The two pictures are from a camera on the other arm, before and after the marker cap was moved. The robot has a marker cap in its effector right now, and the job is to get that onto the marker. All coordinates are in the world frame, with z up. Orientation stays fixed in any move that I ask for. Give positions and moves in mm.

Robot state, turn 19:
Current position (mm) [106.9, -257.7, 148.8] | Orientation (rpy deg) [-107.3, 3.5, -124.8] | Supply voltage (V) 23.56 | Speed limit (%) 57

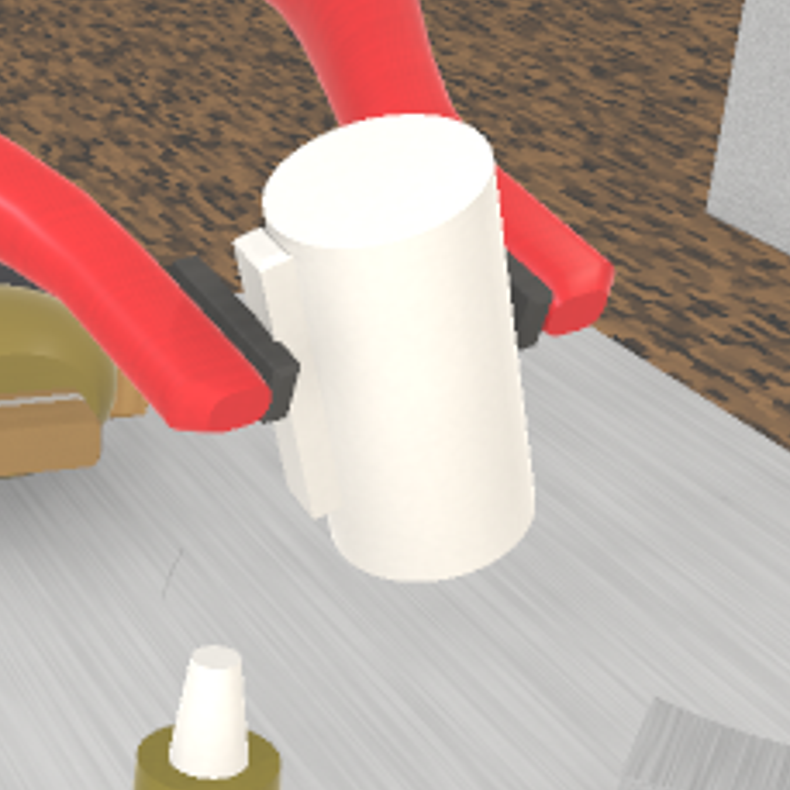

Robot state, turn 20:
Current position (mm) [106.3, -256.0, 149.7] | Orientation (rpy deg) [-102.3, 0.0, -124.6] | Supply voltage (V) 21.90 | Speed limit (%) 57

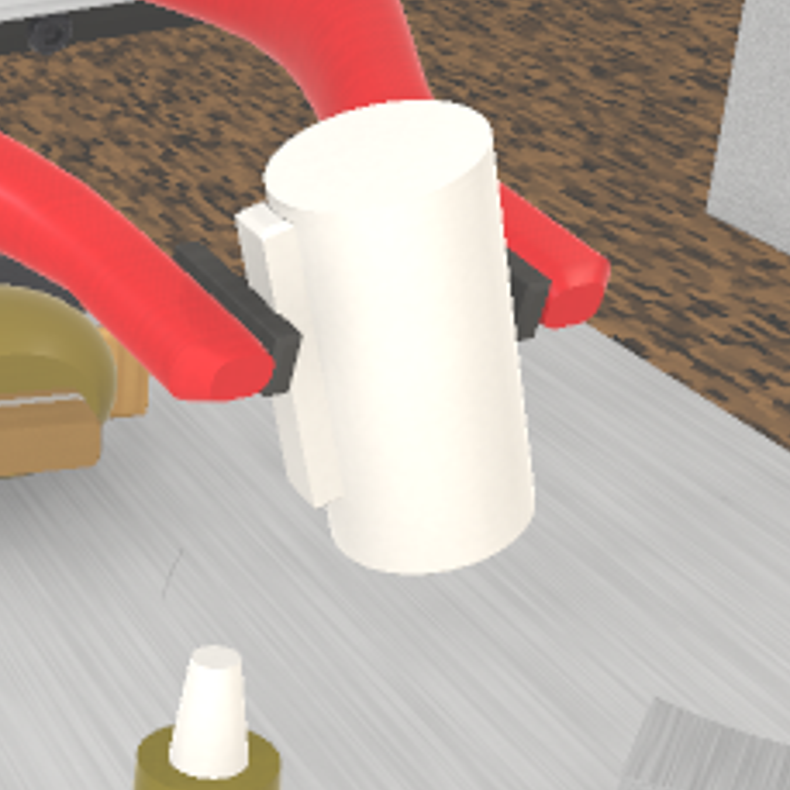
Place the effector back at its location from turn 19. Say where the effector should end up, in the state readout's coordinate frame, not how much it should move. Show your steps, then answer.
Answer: Now at [106.3, -256.0, 149.7]
Move by [0.6, -1.7, -0.9]
x: 106.3 + 0.6 = 106.9
y: -256.0 - 1.7 = -257.7
z: 149.7 - 0.9 = 148.8
Answer: [106.9, -257.7, 148.8]
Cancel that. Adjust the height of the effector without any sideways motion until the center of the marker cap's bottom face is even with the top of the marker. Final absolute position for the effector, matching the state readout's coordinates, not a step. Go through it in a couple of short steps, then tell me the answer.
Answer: Now at [106.3, -256.0, 149.7]
Move by [0.0, 0.0, -3.5]
x: 106.3 + 0.0 = 106.3
y: -256.0 + 0.0 = -256.0
z: 149.7 - 3.5 = 146.2
Answer: [106.3, -256.0, 146.2]
